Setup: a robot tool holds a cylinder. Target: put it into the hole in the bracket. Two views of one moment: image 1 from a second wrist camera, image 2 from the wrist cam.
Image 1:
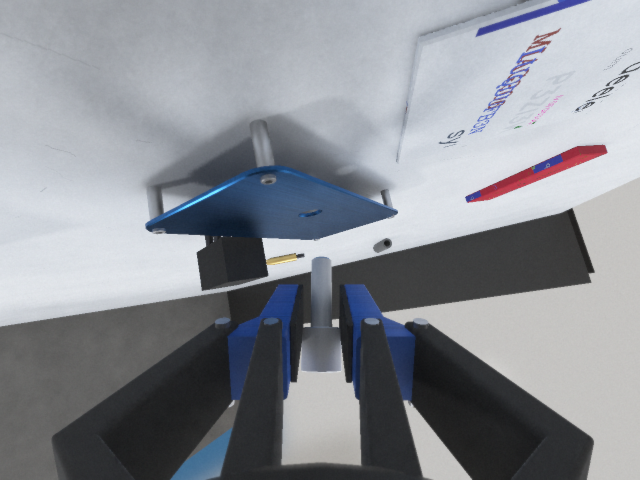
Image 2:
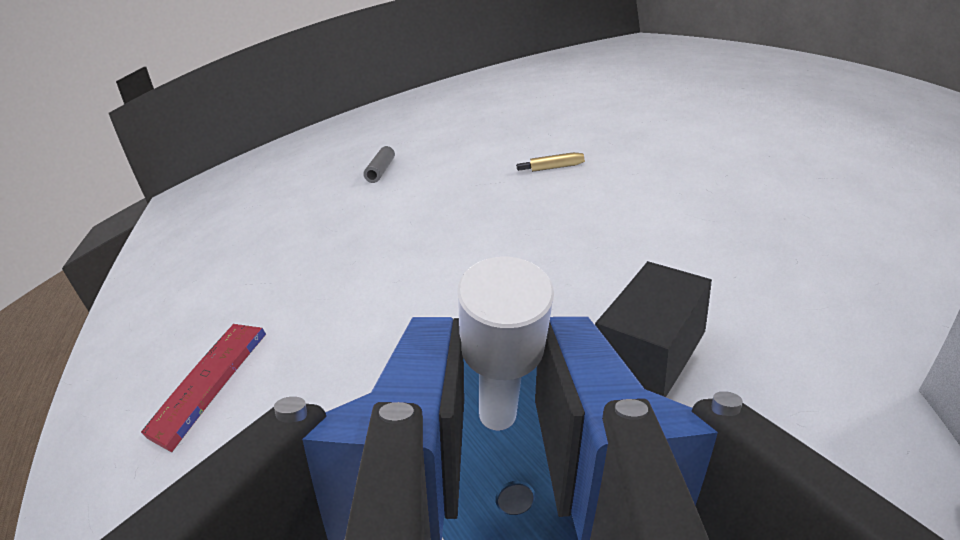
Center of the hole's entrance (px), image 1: (310, 213)
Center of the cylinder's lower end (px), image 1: (321, 258)
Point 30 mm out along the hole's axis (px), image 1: (323, 280)
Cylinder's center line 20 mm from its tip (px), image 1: (321, 300)
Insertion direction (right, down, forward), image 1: [-0.20, -0.97, 0.15]
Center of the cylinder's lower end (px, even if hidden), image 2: (497, 415)
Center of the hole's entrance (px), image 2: (515, 497)
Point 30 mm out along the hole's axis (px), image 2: (495, 438)
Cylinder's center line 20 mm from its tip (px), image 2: (500, 376)
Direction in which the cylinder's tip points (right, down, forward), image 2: [0.00, 0.71, 0.71]
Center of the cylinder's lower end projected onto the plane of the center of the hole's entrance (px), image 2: (509, 454)
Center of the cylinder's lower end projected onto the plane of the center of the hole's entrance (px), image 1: (313, 220)
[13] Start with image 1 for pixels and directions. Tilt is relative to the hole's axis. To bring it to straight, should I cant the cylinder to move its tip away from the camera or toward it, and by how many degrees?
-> Tip toward the camera, 12°
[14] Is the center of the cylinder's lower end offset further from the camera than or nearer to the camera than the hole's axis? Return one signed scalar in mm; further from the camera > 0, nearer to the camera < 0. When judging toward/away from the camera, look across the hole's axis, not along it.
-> 14.9
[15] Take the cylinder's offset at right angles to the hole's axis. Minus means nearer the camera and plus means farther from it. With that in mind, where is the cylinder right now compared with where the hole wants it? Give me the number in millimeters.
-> +14.9 mm
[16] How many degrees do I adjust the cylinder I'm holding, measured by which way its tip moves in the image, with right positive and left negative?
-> -11°
